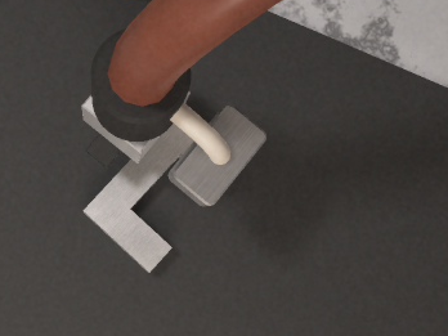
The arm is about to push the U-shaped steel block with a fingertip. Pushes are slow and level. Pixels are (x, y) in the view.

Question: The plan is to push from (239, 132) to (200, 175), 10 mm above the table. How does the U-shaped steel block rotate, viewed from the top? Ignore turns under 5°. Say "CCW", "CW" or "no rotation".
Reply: CW
